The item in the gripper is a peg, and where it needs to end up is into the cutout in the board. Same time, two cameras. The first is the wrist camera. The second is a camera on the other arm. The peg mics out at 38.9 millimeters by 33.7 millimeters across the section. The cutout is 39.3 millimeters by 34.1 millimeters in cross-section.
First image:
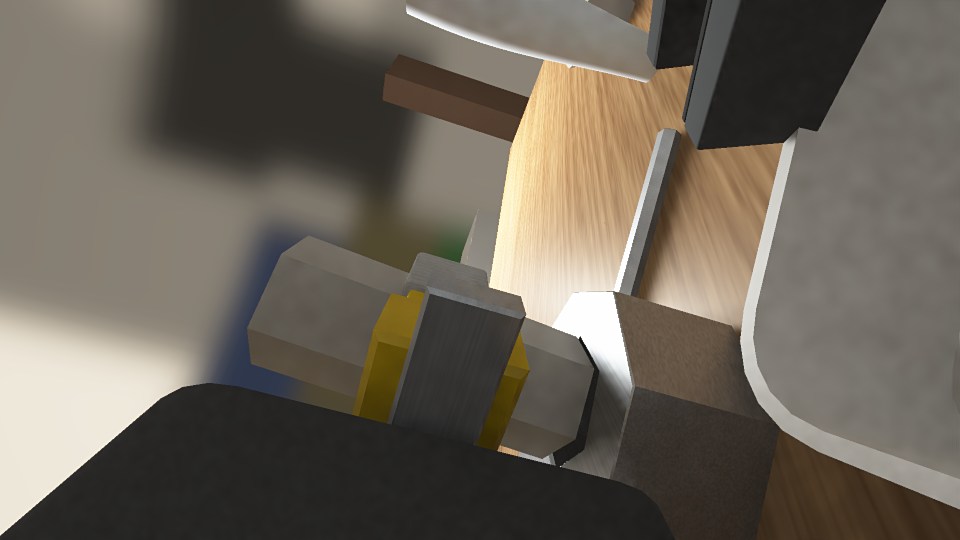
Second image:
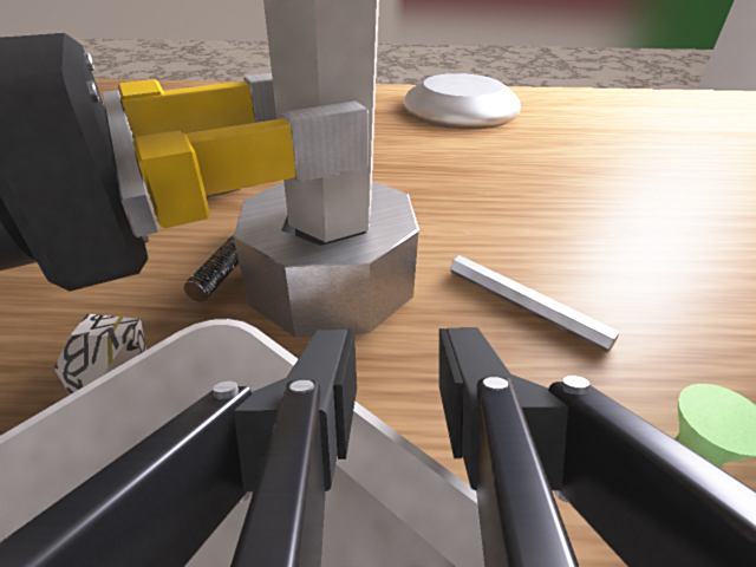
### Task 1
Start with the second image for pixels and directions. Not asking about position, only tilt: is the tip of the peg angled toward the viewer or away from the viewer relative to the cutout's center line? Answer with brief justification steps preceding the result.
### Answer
Tip at (331, 214)
50 mm back along its center line: (327, 100)
If it were straight, that would be at (324, 95)
The difference has a component of 3.9 px toward the viewer
At about 0.84 px/mm, that's 3.9 / 0.84 = 4.6 mm
Its tail end leans asin(4.6 / 50) = 5° that way, so its tip points away from the viewer
Answer: away
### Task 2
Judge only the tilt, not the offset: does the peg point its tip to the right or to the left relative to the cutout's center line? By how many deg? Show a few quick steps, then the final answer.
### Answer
Tip at (331, 214)
50 mm back along its center line: (327, 100)
If it were straight, that would be at (324, 95)
The difference has a component of 2.7 px to the right
At about 2.75 px/mm, that's 2.7 / 2.75 = 1.0 mm
Its tail end leans asin(1.0 / 50) = 1° that way, so its tip points to the left
Answer: left, 1°
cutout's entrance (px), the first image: (567, 401)
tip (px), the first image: (559, 395)
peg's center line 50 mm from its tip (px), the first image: (408, 342)
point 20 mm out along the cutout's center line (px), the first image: (505, 385)
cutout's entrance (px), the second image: (326, 219)
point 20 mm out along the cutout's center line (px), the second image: (324, 176)
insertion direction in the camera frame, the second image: [-0.01, 0.78, 0.62]
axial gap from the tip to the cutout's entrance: 1.9 mm
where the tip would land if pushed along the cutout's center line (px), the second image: (331, 218)
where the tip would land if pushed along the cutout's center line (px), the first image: (565, 397)
